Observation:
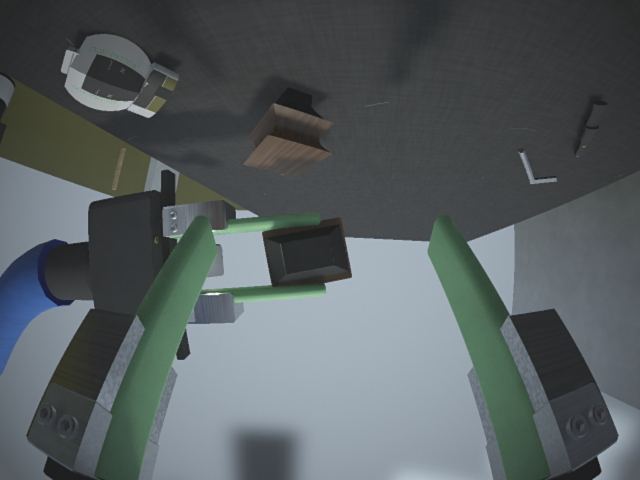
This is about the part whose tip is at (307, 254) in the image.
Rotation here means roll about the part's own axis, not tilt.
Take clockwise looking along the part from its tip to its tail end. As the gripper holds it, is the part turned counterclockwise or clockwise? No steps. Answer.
Counterclockwise
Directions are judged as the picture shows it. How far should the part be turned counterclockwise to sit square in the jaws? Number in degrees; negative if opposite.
-6
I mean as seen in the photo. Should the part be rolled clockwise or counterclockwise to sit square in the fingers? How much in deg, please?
Clockwise, 6°
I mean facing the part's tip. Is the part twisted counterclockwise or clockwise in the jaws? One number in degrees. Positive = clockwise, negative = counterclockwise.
-6
